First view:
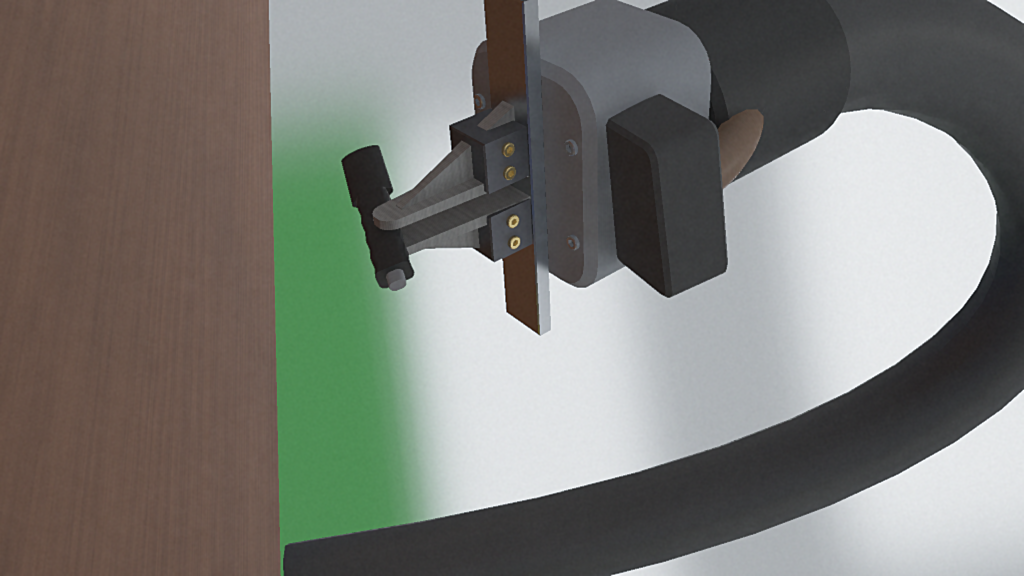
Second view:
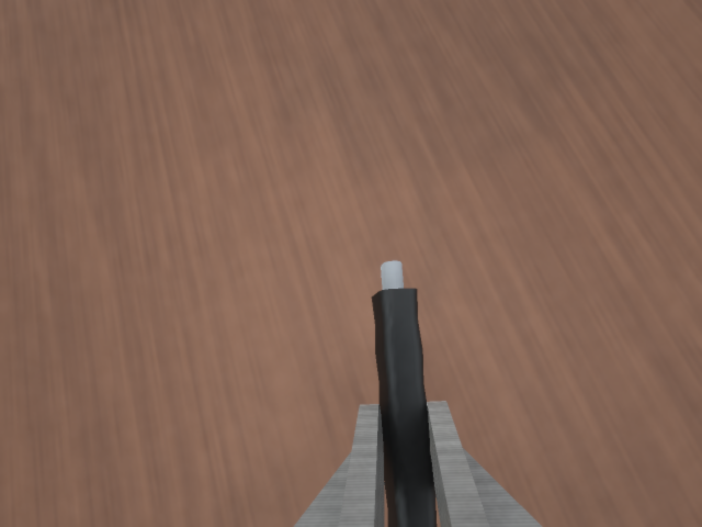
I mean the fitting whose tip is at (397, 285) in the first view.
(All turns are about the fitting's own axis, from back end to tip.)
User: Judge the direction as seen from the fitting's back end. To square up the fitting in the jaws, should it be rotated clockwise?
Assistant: no
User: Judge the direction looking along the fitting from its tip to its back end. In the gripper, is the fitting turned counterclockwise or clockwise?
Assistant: counterclockwise
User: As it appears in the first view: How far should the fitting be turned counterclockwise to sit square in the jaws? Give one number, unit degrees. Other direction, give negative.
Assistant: -14
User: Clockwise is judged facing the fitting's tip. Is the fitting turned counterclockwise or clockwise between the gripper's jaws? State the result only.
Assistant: counterclockwise
